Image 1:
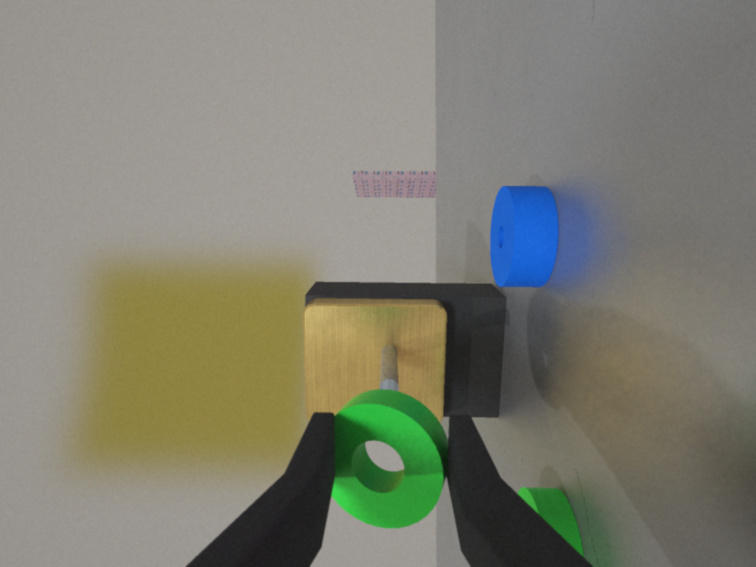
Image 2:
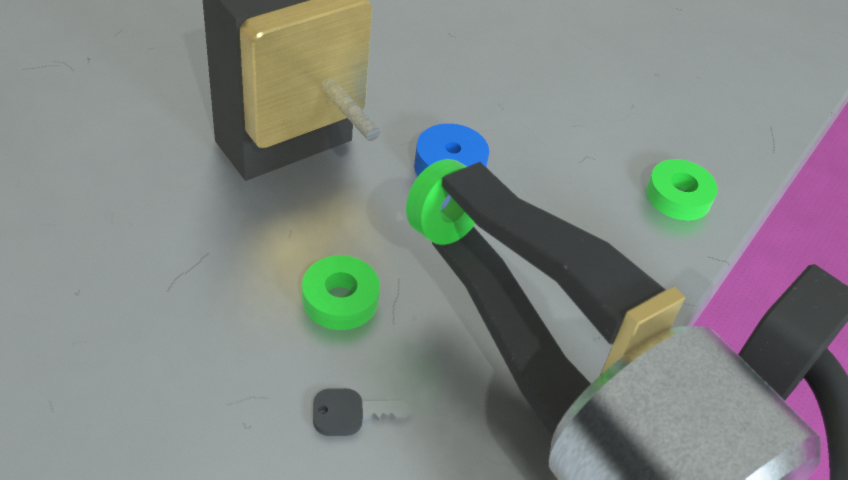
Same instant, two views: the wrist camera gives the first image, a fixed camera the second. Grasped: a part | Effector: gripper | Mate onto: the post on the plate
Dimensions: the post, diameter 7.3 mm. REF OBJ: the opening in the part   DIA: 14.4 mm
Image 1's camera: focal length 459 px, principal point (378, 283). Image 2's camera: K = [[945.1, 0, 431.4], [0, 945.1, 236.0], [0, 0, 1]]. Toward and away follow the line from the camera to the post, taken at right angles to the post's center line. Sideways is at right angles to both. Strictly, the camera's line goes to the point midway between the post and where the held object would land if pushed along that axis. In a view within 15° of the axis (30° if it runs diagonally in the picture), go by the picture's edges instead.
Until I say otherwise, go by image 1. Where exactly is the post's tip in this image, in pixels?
(389, 388)
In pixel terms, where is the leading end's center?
(389, 447)
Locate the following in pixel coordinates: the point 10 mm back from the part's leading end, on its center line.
(378, 465)
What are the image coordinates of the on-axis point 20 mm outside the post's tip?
(389, 413)
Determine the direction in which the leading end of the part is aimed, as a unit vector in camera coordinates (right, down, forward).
[0.31, -0.15, 0.94]
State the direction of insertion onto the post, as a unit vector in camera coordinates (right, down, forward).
[0.03, -0.20, 0.98]
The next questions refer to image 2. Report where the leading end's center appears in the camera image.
(438, 197)
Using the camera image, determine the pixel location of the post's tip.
(373, 134)
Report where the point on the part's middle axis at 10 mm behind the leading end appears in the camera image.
(453, 206)
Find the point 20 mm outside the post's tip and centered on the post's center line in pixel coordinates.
(398, 162)
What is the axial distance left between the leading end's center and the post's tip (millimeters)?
46 mm
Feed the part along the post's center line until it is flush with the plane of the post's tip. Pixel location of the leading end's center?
(379, 132)
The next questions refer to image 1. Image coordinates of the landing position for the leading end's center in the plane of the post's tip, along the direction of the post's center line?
(389, 380)
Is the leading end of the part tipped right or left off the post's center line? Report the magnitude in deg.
Right, 17°
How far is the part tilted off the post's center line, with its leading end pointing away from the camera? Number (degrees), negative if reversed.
3
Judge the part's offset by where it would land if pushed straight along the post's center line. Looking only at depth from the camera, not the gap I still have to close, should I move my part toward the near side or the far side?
Toward the far side.
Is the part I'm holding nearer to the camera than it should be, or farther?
It's nearer than it should be.
